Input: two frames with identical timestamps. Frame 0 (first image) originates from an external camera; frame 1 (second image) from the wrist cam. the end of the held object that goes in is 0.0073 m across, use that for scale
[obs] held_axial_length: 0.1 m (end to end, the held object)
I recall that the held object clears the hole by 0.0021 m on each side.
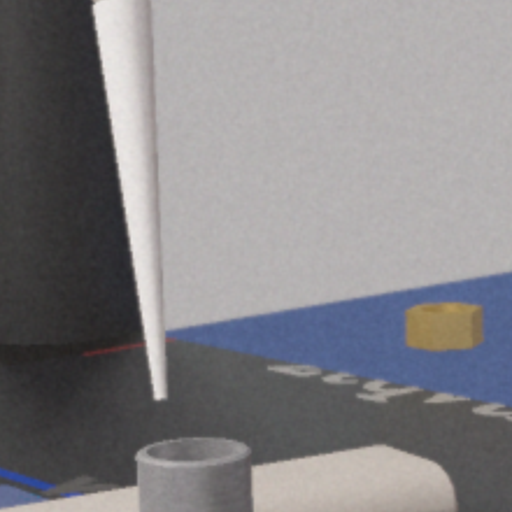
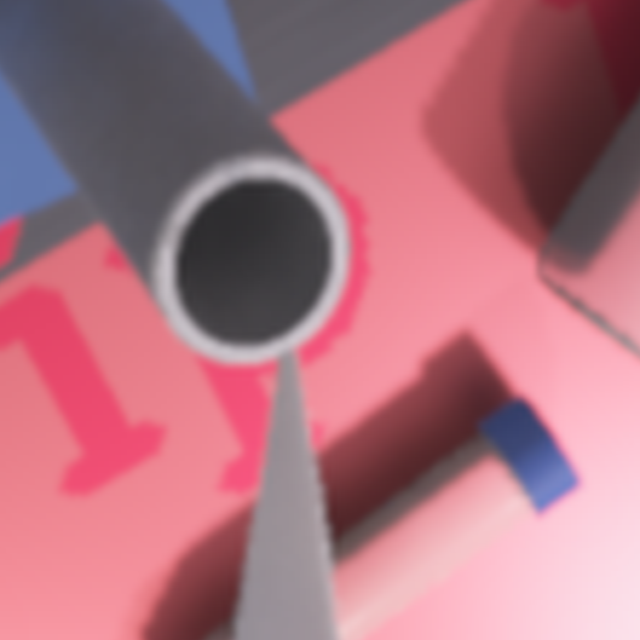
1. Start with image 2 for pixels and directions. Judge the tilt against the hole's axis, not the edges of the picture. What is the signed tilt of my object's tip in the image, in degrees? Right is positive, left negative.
17°

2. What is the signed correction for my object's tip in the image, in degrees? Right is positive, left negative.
-17°

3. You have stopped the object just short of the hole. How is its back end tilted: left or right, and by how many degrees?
Left, 17°

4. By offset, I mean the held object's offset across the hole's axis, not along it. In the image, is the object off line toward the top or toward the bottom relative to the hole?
Toward the bottom

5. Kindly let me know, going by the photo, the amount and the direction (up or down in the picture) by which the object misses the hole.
Down, 3.7 mm
